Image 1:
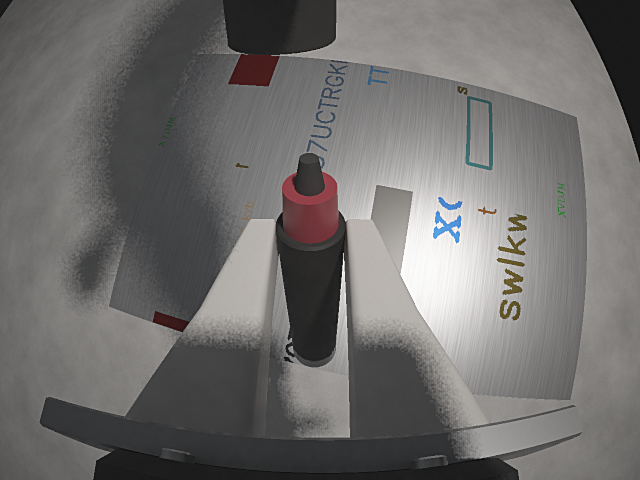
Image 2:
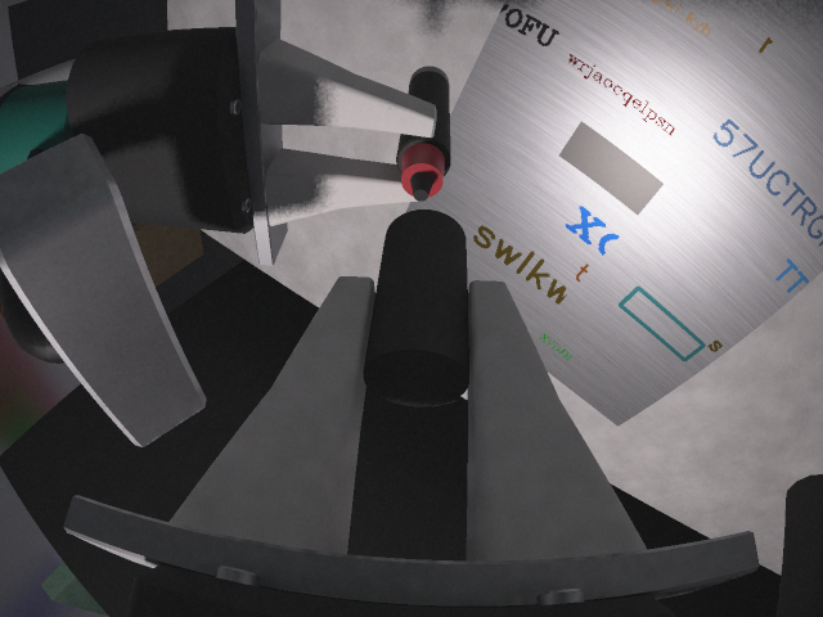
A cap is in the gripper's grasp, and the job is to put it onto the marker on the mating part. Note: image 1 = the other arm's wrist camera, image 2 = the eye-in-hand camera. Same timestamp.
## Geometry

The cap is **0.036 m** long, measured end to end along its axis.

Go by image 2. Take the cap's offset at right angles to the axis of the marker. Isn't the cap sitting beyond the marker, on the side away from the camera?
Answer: No
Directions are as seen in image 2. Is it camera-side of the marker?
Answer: Yes.
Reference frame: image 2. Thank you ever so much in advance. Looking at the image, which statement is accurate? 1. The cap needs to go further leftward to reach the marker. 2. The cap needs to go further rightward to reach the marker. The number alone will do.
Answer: 1
